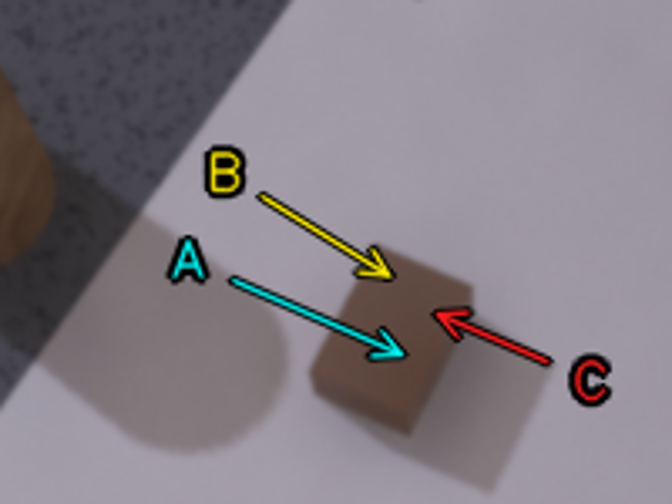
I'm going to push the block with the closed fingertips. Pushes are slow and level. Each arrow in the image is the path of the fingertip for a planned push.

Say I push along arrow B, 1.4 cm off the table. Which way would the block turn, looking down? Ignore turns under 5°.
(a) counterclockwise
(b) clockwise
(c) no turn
b

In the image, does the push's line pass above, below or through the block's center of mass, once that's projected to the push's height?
Above it

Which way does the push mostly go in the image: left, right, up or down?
right
